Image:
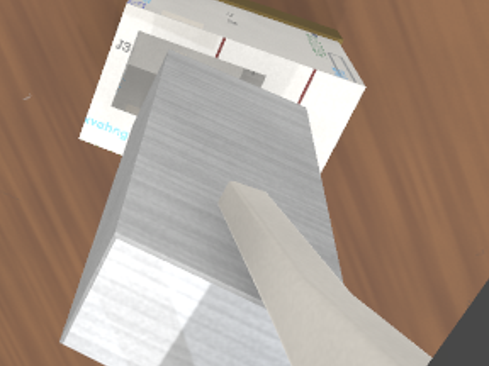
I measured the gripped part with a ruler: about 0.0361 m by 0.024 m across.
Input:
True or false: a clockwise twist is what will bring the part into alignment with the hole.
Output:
False
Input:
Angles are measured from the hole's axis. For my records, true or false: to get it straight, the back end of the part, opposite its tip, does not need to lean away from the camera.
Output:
True
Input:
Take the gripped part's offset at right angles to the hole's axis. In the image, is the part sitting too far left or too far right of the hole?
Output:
Right
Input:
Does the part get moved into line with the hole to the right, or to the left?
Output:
left
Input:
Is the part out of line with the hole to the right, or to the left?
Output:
right
